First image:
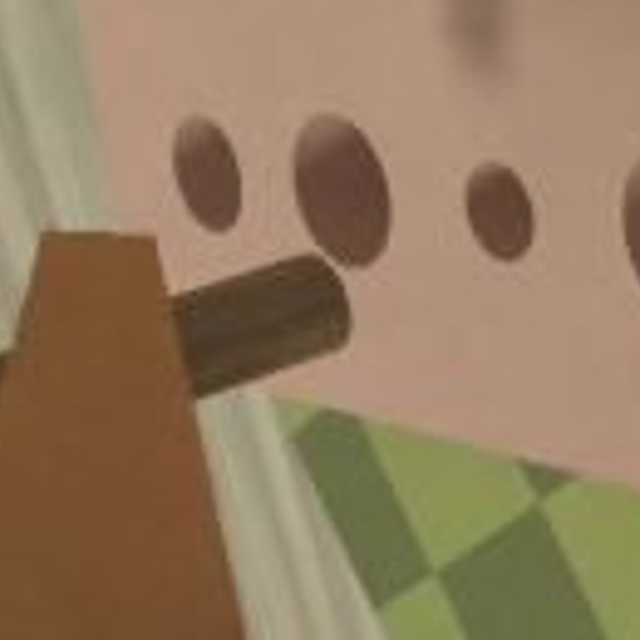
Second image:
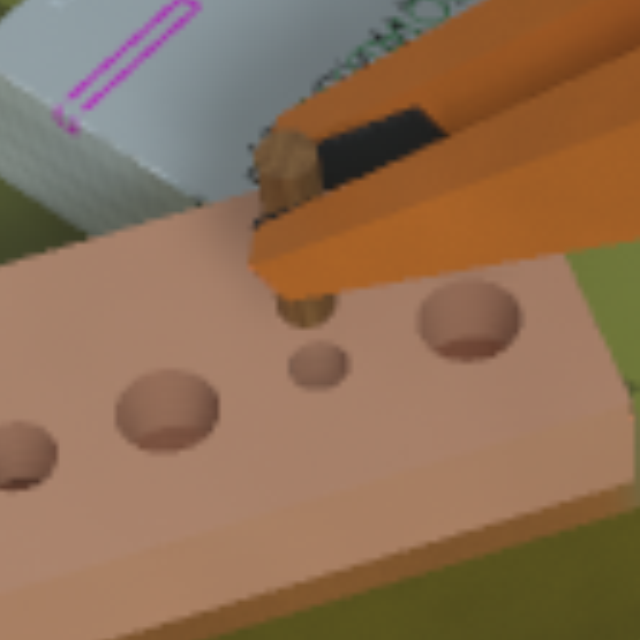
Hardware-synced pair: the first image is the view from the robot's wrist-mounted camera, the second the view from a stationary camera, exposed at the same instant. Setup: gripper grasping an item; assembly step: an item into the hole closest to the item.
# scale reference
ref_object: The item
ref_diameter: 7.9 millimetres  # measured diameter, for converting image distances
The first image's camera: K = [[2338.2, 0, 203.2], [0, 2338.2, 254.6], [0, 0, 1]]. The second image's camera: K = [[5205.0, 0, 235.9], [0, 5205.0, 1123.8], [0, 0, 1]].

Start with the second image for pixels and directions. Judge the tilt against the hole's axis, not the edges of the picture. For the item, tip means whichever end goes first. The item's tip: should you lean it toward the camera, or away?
toward
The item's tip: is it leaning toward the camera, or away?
away
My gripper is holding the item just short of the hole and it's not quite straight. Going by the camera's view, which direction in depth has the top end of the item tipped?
Toward the camera
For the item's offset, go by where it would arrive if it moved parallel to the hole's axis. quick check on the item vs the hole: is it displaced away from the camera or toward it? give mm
toward the camera, 3.4 mm
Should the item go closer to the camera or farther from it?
Farther
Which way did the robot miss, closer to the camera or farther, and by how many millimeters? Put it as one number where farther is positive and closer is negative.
-3.4 mm
